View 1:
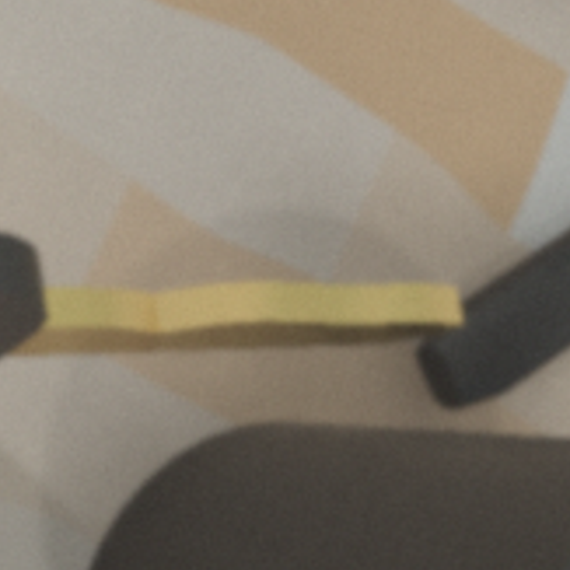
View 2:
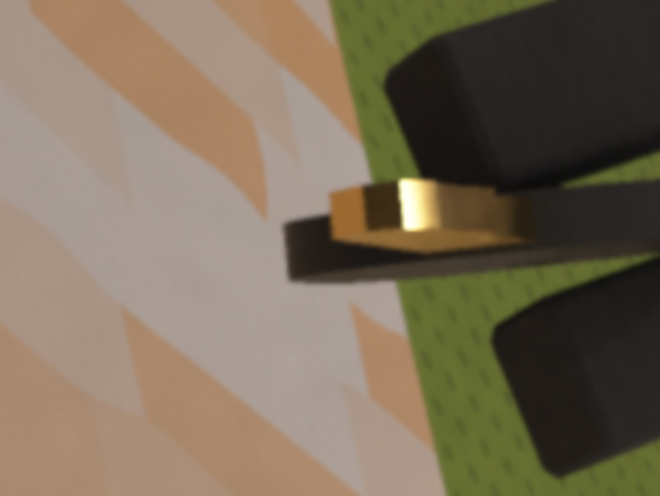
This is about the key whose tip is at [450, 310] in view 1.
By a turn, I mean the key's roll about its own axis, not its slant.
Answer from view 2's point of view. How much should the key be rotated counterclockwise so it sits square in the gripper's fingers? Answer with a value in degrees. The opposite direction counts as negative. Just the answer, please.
17.5
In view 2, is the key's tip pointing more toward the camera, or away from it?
Toward
